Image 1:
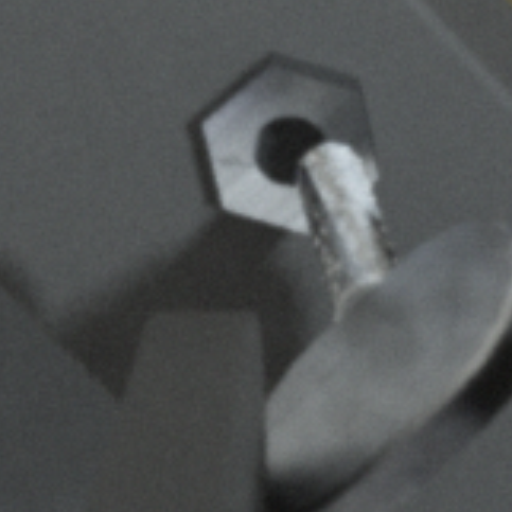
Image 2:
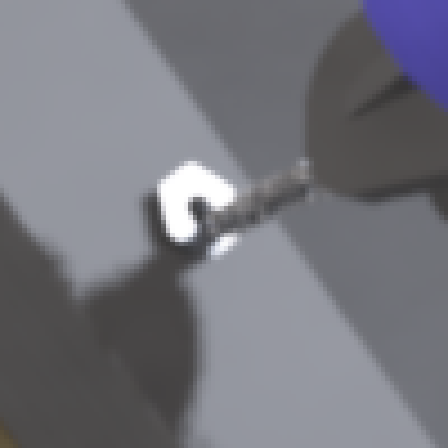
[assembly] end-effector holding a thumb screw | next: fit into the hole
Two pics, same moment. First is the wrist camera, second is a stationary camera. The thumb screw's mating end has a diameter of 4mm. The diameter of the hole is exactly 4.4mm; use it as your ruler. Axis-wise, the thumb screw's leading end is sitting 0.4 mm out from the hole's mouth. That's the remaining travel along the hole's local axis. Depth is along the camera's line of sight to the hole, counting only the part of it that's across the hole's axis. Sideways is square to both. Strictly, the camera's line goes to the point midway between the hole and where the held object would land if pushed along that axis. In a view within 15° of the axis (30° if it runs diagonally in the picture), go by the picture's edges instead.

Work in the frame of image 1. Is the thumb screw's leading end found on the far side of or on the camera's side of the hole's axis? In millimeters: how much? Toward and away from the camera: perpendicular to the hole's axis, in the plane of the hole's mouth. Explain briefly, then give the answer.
Image 1: leading end at [329, 174], hole at [290, 151]
Image 2: leading end at [220, 223], hole at [201, 210]
Let g be the gap along the axis, d the offset away from image 1's camera, and s the offset to the right in image 1
s ≈ 2.3 mm
In image 1 it looks 1.0 mm out along the axis: 0.41 g + 0.91 d - 0.03 s = 1.0
In image 2 it looks 1.0 mm out along the axis: 0.68 g - 0.52 d + 0.52 s = 1.0
Solving: g = 0.5 mm, d = 1.0 mm
Final answer: Far side, 1.0 mm

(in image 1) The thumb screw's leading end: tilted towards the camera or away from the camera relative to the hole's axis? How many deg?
Away, 1 degree

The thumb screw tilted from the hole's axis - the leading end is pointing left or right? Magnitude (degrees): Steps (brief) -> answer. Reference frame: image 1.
Leading end at [329, 174]
20 mm back along its center line: [387, 354]
If it were straight, that would be at [318, 360]
The difference has a component of 68.1 px right
At about 21.67 px/mm, that's 68.1 / 21.67 = 3.1 mm
Its tail end leans asin(3.1 / 20) = 9° that way, so its leading end points left
Final answer: Left, 9 degrees
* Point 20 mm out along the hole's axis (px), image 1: [270, 331]
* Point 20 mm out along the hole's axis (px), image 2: [311, 137]
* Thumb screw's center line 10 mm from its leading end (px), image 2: [286, 191]
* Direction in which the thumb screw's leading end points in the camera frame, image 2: [-0.68, 0.27, 0.68]
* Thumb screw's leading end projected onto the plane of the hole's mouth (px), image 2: [218, 225]
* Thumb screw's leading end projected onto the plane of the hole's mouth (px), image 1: [329, 171]

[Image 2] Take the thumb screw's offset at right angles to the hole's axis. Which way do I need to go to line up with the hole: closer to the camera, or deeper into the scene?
Closer to the camera.

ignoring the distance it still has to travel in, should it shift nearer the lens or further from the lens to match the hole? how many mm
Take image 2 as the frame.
nearer the lens, 1.0 mm
